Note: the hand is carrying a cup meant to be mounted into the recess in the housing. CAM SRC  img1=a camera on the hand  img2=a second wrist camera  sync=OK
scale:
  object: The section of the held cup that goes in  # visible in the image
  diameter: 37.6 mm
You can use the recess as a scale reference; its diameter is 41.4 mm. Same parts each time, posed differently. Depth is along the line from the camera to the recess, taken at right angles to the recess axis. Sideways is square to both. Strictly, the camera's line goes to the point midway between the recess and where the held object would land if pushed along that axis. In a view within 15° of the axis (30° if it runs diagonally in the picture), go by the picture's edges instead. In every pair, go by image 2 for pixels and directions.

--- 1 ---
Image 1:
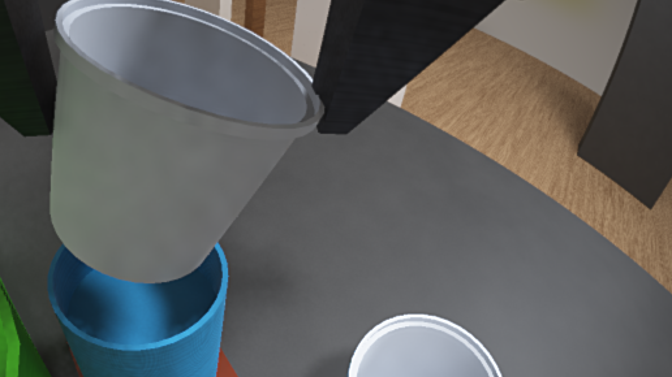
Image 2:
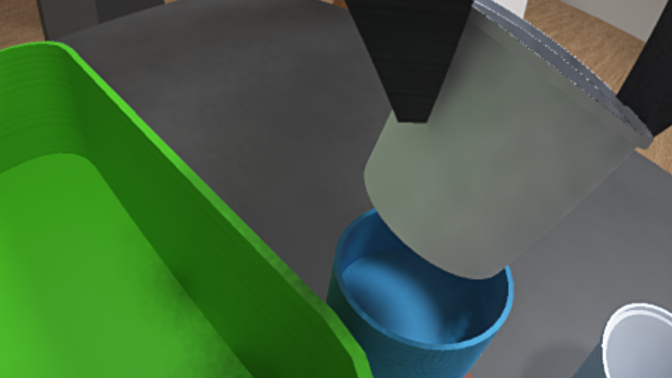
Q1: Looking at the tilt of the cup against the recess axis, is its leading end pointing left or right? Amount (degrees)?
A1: left, 17°

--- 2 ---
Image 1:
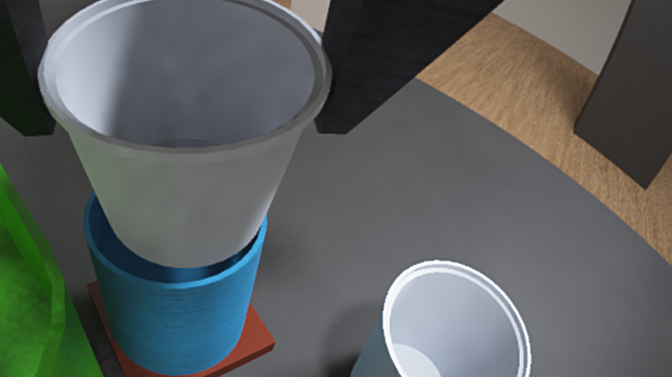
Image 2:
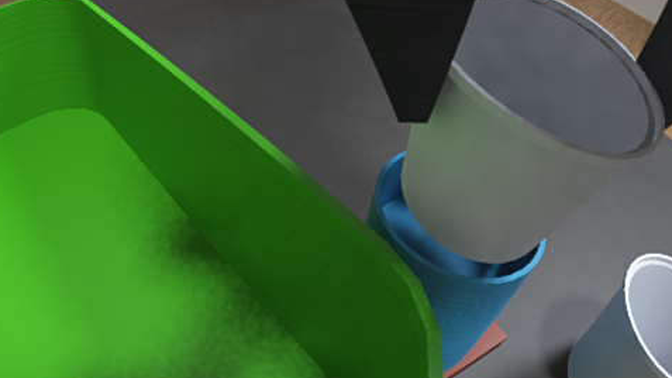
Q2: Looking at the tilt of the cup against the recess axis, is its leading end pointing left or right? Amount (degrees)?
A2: left, 5°
